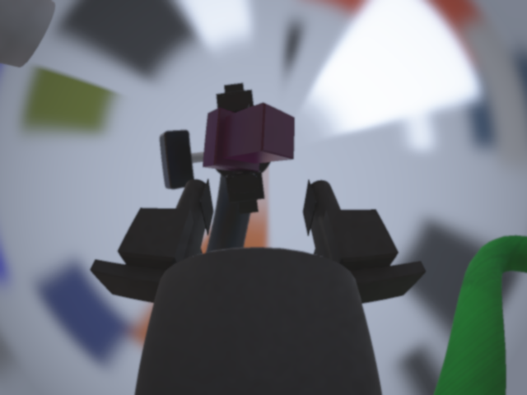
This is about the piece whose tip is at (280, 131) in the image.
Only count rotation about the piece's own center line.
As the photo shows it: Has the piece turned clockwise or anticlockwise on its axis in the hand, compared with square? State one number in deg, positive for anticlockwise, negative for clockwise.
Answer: -13.4
